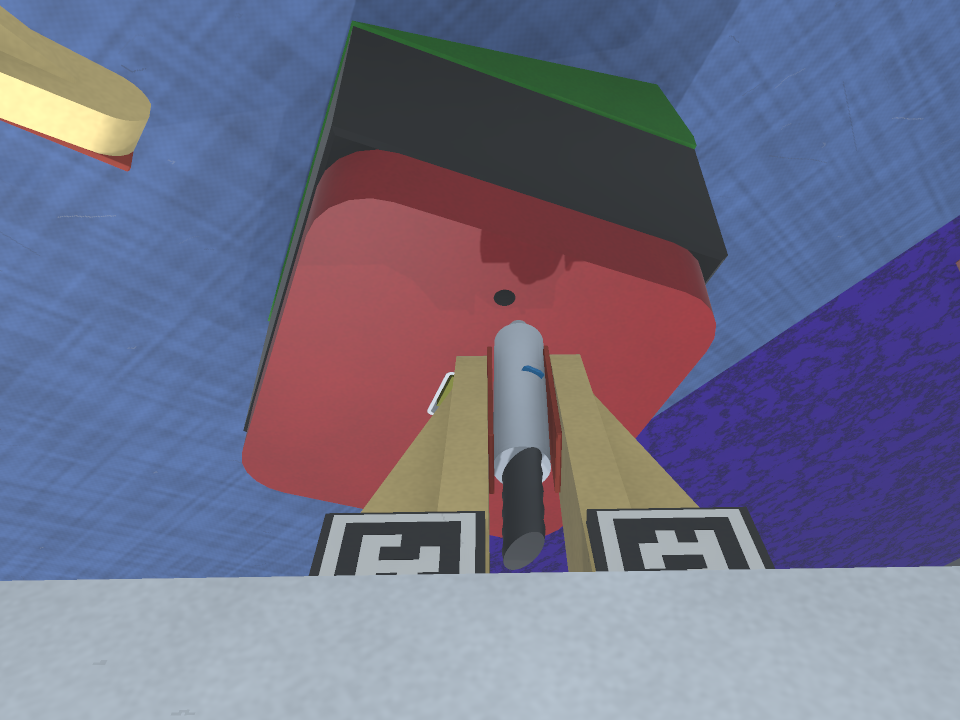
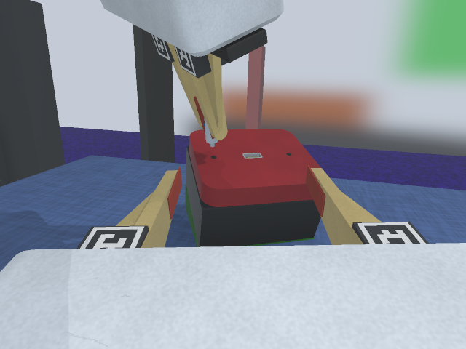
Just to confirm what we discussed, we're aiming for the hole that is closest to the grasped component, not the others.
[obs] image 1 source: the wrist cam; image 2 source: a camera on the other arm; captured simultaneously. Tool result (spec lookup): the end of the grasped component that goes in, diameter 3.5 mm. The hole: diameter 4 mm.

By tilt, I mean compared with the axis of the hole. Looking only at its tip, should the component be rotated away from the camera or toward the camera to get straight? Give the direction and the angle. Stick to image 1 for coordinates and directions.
Toward the camera, 9°
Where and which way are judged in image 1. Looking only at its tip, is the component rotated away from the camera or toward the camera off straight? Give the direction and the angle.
Away from the camera, 9°
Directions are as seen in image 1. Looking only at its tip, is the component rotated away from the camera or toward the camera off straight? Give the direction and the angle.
Away from the camera, 9°
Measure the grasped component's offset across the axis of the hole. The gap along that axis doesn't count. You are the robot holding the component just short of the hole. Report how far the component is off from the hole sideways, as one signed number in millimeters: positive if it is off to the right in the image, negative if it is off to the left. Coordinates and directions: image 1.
+2.2 mm
